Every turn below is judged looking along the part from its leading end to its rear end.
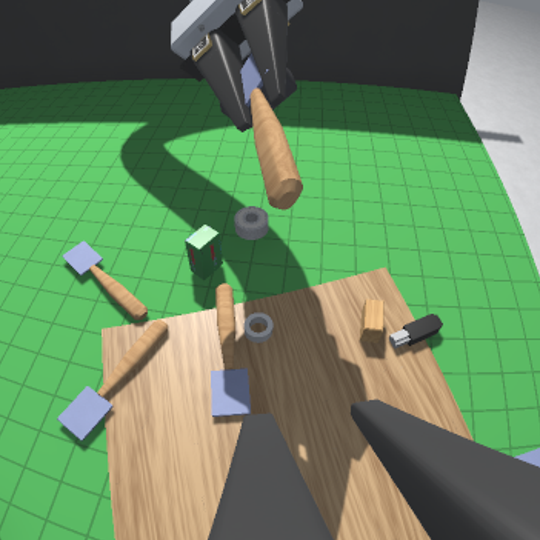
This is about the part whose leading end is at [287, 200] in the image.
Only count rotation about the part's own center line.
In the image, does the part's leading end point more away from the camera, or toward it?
toward

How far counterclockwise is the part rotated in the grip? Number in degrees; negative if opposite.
16
